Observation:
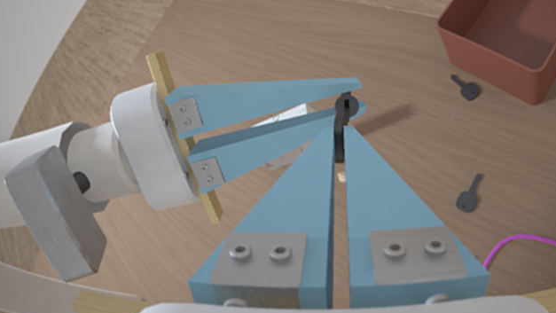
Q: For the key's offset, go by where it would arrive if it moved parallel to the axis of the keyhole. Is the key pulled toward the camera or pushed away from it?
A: pushed
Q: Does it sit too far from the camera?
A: Yes.
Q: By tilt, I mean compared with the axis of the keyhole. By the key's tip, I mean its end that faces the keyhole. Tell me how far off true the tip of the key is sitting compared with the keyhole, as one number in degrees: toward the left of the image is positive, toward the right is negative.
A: -7°
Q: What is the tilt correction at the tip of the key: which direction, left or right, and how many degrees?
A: Left, 7°
